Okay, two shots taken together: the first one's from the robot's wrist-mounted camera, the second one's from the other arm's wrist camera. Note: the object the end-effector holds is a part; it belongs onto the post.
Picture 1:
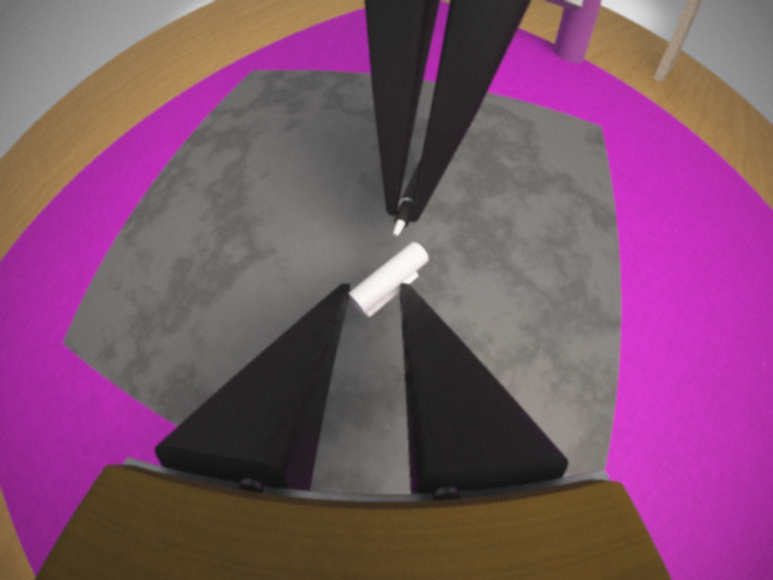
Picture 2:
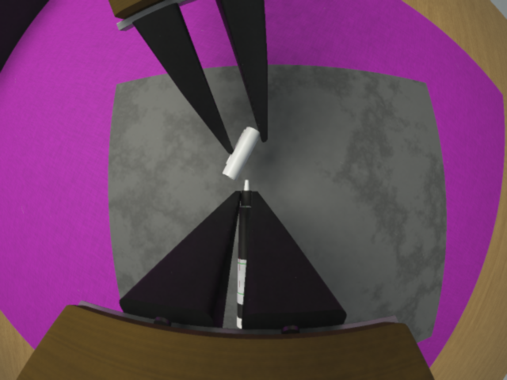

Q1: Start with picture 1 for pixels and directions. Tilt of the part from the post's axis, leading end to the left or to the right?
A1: Right
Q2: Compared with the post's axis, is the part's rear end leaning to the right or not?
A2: No
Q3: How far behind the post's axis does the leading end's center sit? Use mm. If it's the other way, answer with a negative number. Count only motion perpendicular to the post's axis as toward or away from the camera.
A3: 2
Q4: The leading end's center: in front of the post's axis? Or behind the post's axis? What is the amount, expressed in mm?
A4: 2 mm behind
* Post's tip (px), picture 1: (395, 234)
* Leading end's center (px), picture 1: (419, 252)
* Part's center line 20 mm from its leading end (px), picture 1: (391, 274)
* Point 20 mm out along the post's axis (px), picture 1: (380, 266)
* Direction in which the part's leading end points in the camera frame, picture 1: [0.74, -0.62, 0.28]
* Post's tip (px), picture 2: (247, 180)
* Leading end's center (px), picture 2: (229, 177)
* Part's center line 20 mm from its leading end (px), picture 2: (240, 155)
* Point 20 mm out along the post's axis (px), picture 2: (247, 155)
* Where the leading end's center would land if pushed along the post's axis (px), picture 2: (229, 180)
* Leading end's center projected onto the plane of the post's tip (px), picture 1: (421, 247)
